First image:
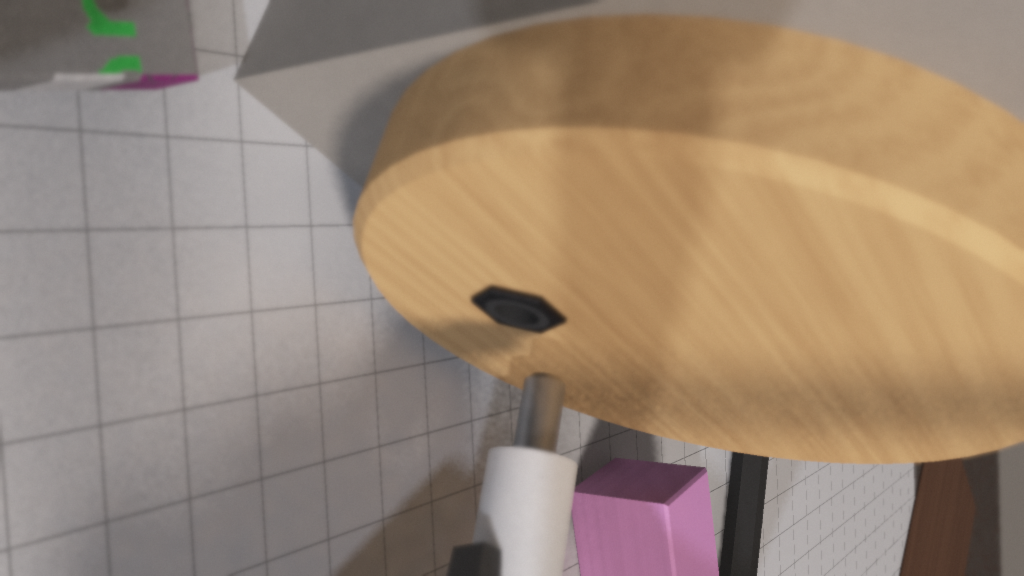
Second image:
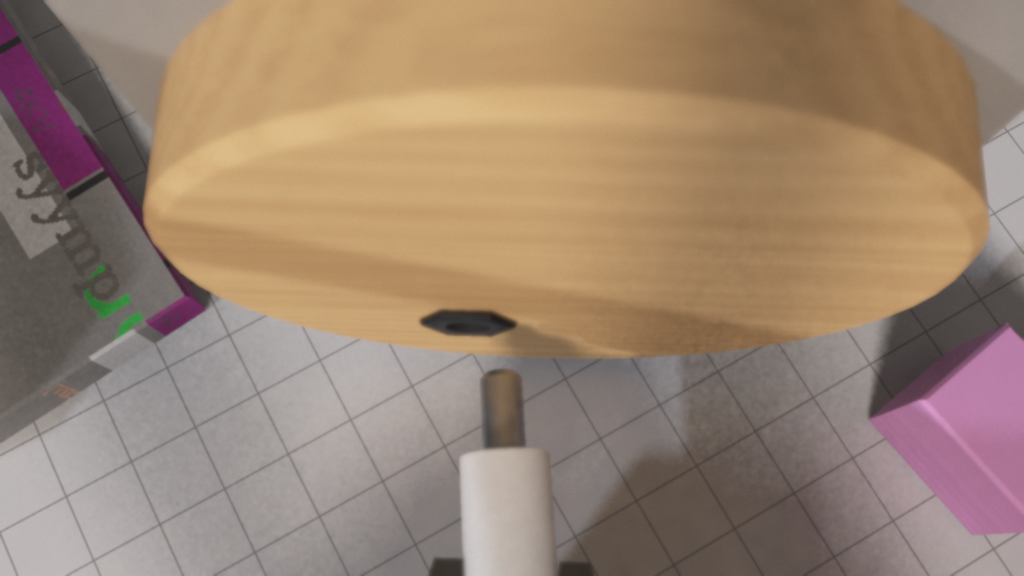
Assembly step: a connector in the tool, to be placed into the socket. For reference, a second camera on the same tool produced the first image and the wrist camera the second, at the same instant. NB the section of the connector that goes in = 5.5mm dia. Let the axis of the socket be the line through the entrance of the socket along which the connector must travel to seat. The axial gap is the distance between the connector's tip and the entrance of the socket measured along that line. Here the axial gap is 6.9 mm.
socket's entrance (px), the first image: (517, 314)
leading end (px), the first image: (546, 376)
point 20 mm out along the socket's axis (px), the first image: (475, 456)
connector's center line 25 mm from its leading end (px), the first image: (515, 570)
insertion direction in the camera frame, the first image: [0.27, -0.89, 0.37]
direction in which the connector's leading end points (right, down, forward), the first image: [0.16, -0.92, 0.35]
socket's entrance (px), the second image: (468, 327)
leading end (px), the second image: (500, 372)
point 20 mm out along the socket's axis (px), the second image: (461, 475)
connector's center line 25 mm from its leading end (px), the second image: (510, 570)
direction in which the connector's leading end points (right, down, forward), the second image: [-0.05, -0.94, 0.33]
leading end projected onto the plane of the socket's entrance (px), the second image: (502, 321)
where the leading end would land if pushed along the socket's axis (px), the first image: (558, 329)

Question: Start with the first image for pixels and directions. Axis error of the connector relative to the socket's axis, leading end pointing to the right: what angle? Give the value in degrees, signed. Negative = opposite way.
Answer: -6

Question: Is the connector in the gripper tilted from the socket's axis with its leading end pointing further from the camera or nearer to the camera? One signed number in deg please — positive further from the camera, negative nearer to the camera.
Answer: -1

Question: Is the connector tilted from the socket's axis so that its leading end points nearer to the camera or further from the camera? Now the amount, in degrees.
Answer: nearer, 1°

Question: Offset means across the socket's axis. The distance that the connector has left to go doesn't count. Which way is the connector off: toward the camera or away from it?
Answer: Away from the camera, 1 mm.

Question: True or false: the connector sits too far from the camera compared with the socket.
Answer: True
